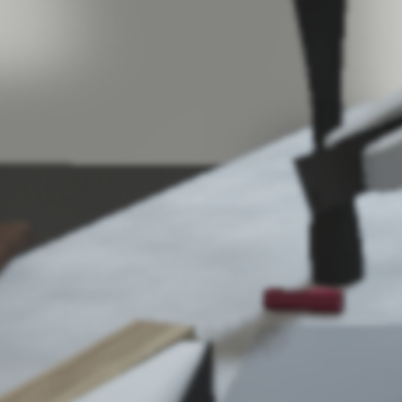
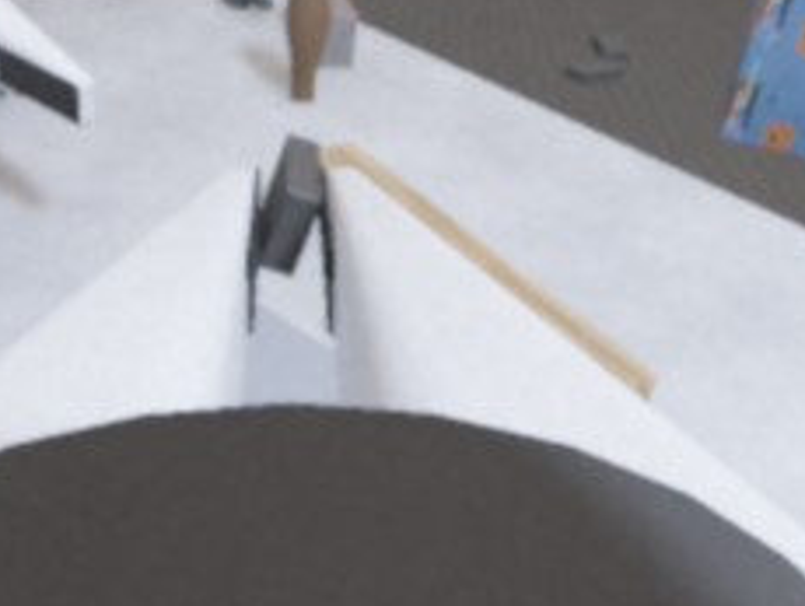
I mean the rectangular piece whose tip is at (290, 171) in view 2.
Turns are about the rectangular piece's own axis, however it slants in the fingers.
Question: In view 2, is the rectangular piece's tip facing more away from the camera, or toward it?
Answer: away

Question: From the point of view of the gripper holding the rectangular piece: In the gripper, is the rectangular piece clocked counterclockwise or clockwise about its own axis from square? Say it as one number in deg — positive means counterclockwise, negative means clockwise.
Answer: -20
